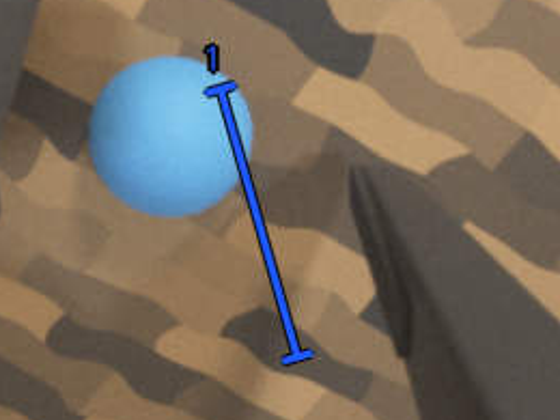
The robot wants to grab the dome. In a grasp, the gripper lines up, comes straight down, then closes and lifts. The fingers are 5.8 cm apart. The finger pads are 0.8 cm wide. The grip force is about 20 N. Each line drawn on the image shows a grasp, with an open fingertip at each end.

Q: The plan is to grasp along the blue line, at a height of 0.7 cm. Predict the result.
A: A finger hits the dome on the way in.
